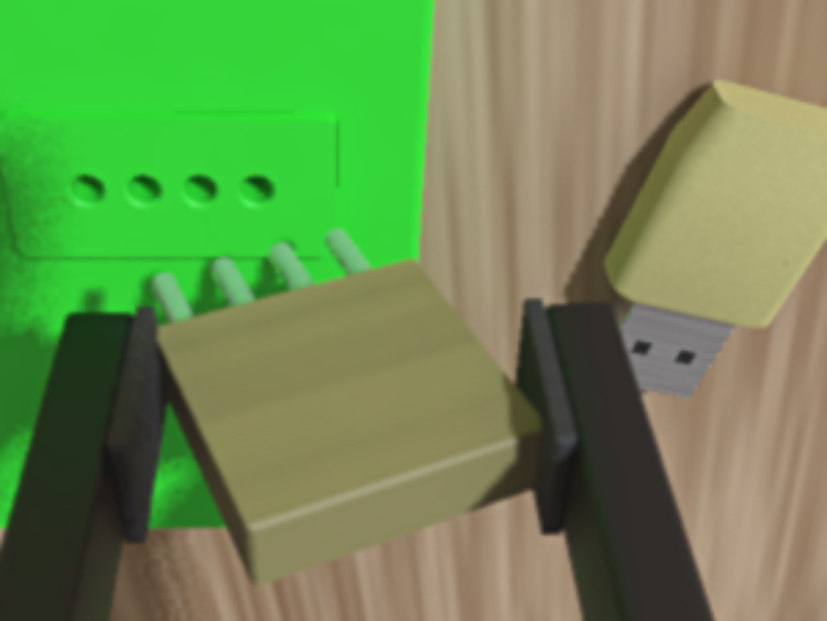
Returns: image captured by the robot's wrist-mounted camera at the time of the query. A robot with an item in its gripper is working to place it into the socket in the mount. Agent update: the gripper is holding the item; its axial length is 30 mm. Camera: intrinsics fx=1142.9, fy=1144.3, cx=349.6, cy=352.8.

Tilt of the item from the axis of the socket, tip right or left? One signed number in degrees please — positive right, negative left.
-22

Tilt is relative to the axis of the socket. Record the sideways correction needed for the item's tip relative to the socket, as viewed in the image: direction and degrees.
Right, 22°

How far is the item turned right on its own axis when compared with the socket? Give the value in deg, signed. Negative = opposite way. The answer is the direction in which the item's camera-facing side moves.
-1
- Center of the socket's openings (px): (171, 191)
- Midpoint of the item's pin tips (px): (251, 260)
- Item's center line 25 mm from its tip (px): (375, 461)
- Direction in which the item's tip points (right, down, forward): [-0.40, -0.61, 0.69]
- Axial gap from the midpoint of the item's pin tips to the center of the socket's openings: 10.5 mm
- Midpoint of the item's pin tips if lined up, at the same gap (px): (159, 258)
